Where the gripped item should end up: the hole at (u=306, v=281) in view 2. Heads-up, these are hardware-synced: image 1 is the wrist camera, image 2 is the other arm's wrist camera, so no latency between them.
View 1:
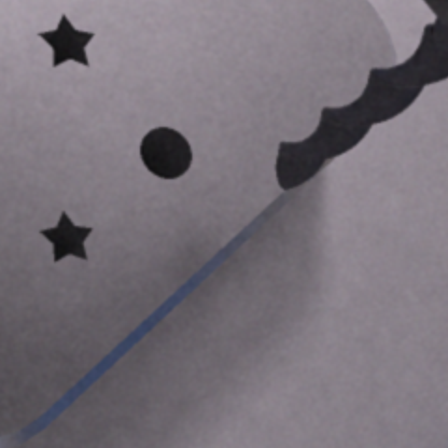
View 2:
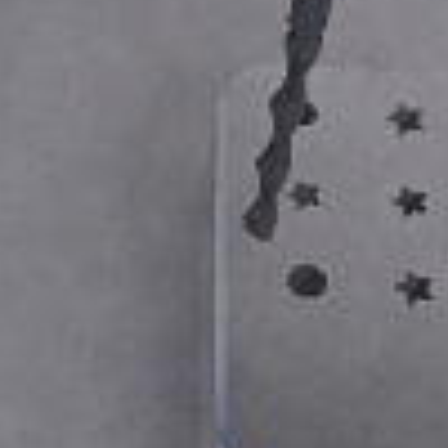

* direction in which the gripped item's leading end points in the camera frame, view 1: [-0.42, 0.18, 0.89]
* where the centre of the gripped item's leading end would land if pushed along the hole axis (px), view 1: [234, 206]
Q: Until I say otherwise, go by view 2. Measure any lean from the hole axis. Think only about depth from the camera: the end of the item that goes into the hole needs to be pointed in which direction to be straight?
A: Away from the camera
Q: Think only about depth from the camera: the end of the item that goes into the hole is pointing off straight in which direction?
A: Toward the camera
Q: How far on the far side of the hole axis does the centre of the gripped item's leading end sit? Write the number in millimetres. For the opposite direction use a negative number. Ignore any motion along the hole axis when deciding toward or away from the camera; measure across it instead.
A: -3
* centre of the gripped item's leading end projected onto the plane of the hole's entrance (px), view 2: [242, 288]
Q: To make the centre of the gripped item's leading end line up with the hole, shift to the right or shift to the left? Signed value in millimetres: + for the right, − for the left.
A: 7
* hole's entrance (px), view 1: [166, 153]
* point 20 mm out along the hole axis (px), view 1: [255, 70]
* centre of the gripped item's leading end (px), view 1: [285, 167]
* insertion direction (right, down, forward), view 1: [-0.46, 0.21, 0.86]
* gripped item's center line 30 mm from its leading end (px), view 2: [304, 34]
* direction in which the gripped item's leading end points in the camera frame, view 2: [-0.02, 0.55, 0.84]
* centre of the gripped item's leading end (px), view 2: [257, 231]
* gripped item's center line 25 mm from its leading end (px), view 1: [415, 68]
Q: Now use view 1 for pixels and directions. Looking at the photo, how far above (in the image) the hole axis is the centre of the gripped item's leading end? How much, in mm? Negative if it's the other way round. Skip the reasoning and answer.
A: -4
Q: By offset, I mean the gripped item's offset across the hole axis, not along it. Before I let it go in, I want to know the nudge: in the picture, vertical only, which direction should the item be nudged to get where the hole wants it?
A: Up
